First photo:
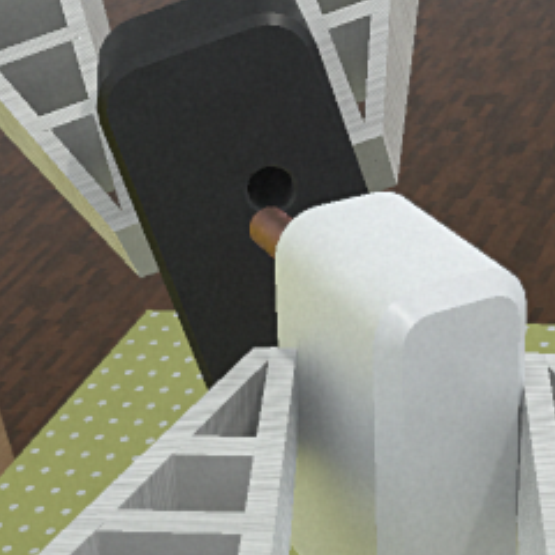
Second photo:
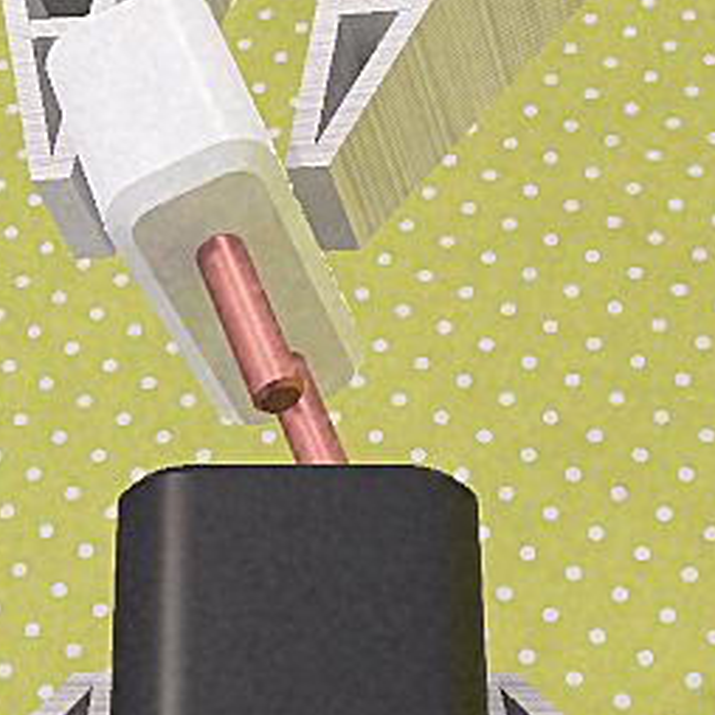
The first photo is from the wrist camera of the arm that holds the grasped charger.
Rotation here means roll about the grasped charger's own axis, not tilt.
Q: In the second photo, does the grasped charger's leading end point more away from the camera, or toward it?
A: Toward
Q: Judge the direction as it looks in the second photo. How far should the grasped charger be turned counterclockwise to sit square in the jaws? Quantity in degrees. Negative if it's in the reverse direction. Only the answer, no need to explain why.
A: 2
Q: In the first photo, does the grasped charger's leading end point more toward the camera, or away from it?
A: Away
